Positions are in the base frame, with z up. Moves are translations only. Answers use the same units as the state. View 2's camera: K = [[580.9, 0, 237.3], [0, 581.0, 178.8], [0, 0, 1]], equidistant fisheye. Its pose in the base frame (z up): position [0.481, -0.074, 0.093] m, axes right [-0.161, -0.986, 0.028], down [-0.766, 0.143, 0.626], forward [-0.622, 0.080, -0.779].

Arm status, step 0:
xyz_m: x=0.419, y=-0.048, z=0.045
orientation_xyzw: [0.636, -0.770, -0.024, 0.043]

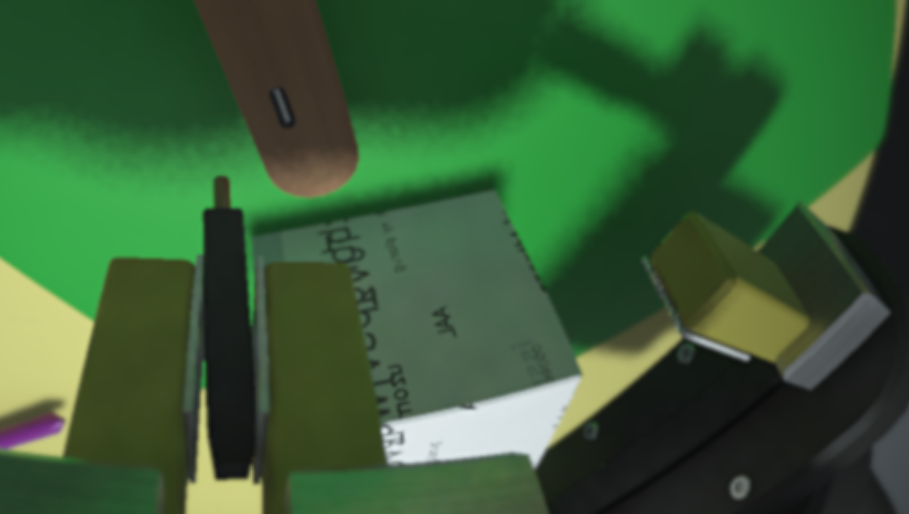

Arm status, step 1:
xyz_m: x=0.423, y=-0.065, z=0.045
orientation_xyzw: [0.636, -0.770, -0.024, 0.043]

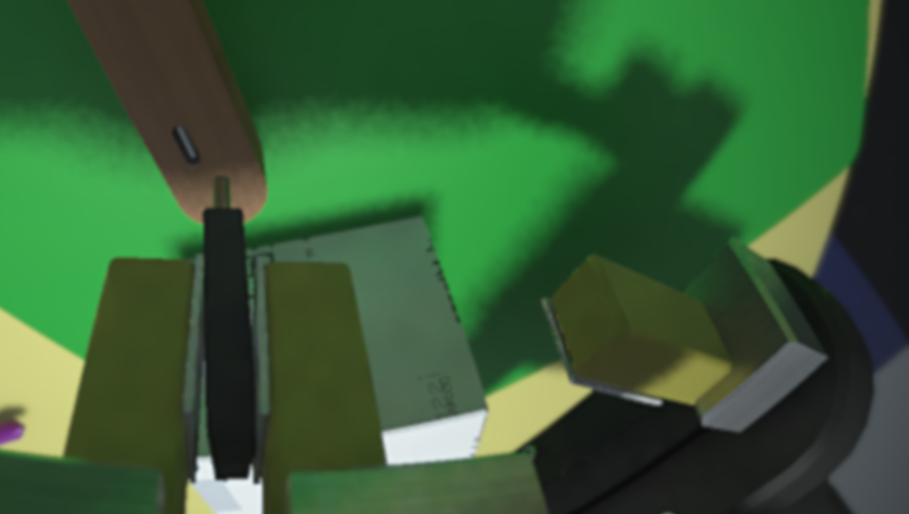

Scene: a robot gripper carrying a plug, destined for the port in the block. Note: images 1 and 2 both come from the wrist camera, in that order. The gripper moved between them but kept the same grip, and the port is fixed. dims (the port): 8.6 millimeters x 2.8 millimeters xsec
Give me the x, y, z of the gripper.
x=0.423, y=-0.065, z=0.045

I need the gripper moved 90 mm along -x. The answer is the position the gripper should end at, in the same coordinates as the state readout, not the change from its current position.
x=0.333, y=-0.065, z=0.045

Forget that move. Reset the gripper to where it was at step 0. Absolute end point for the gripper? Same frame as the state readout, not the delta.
x=0.419, y=-0.048, z=0.045
